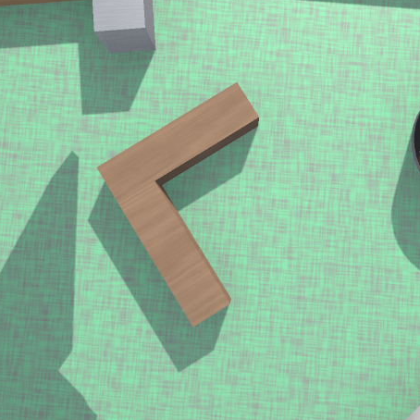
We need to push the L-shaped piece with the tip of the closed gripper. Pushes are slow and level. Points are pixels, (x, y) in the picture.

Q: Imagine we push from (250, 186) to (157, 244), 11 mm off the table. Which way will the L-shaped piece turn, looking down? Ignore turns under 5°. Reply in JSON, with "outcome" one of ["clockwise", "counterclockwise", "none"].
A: {"outcome": "clockwise"}

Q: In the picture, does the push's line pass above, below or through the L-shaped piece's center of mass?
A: Below it
